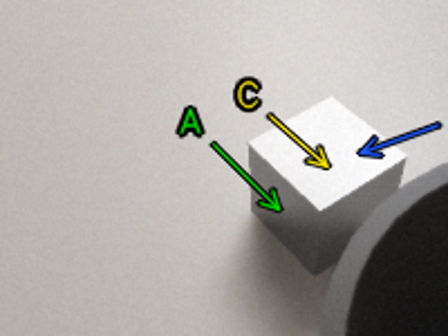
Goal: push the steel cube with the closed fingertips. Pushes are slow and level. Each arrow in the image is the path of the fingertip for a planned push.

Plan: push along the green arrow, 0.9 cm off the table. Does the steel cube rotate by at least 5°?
Yes
